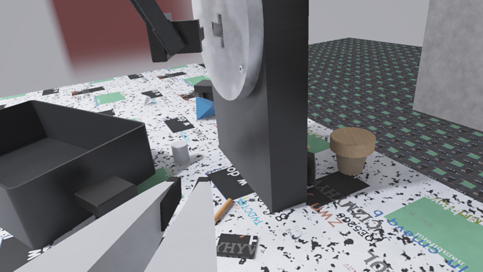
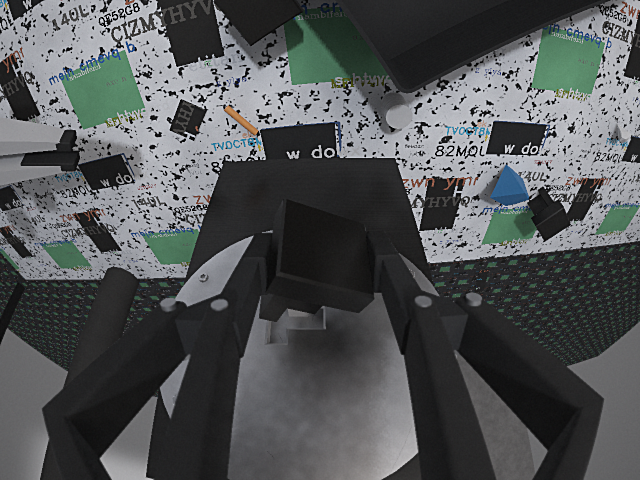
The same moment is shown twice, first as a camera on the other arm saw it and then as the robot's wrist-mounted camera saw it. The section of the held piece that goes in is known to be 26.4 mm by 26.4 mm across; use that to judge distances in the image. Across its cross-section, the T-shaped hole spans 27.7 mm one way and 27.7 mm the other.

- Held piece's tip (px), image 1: (201, 34)
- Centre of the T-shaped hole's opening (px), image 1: (217, 30)
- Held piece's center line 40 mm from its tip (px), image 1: (157, 37)
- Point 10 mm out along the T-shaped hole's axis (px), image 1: (206, 31)
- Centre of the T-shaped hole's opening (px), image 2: (295, 317)
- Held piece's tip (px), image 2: (288, 299)
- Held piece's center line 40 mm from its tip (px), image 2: (325, 248)
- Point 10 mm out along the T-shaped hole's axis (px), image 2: (294, 307)
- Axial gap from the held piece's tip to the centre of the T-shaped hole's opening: 15.4 mm
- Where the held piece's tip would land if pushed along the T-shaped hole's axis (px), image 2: (291, 315)
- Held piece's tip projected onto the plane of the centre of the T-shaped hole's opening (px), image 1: (218, 32)
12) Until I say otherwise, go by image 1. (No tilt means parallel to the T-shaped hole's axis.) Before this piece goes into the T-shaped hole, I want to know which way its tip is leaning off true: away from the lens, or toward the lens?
Toward the lens
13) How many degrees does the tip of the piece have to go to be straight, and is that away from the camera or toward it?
25°, away from the camera
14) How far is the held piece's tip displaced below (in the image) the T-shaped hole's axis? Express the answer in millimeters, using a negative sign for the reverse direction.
1.6
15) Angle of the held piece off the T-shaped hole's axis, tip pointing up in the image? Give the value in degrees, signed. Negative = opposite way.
-4
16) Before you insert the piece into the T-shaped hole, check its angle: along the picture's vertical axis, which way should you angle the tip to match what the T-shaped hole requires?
Up
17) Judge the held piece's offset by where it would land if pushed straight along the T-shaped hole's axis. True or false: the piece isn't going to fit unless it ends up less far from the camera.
False
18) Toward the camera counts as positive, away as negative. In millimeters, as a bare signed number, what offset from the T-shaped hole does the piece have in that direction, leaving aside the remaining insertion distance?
2.1
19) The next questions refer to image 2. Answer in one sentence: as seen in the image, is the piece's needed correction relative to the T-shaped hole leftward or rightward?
Its needed correction is rightward.
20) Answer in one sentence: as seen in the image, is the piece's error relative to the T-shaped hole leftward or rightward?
Its error is leftward.
